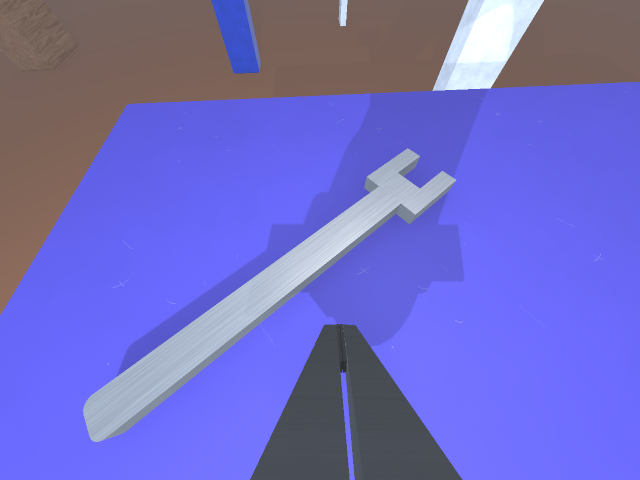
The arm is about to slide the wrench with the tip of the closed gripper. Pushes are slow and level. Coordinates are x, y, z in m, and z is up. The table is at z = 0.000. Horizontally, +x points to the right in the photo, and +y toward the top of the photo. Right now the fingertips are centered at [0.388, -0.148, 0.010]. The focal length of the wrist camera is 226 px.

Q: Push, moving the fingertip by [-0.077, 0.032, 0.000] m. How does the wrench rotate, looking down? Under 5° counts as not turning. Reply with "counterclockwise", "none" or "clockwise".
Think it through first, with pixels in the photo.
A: The push goes from [339, 329] to [226, 279].
In the photo, it goes mostly left.
The center of mass is at [319, 251].
The push's line passes below the center of mass.
Pushing left, below the center of mass, turns it clockwise.
Answer: clockwise
